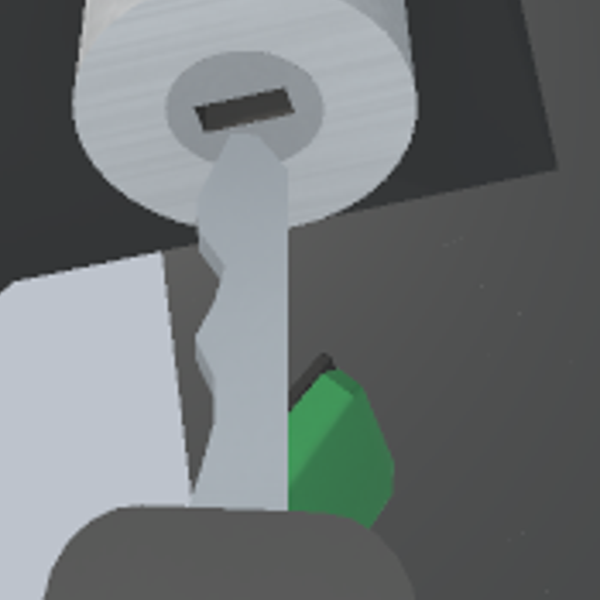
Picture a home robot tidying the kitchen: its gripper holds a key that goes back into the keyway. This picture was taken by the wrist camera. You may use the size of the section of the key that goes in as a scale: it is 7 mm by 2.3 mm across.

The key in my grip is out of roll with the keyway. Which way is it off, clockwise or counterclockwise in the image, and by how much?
Clockwise, by 18°.

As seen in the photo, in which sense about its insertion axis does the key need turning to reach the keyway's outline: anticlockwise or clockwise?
anticlockwise

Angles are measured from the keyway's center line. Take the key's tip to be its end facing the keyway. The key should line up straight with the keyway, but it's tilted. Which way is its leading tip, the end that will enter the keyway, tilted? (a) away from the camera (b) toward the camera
b
